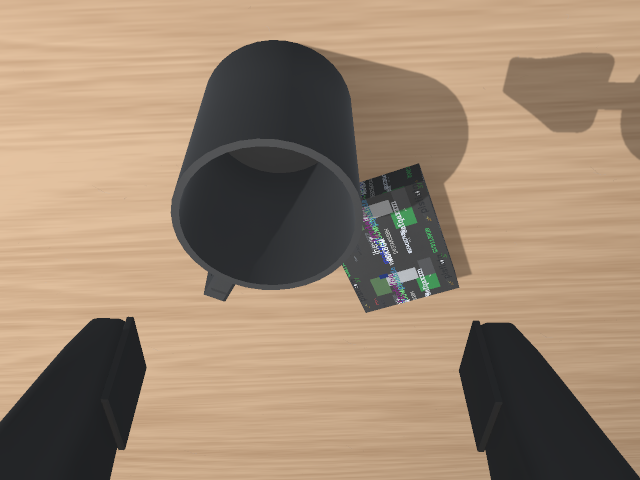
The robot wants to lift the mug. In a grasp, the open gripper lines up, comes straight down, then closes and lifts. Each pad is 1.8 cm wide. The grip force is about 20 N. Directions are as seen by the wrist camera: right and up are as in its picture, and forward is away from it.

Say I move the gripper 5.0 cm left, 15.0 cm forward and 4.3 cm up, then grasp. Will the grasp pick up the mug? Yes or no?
Yes
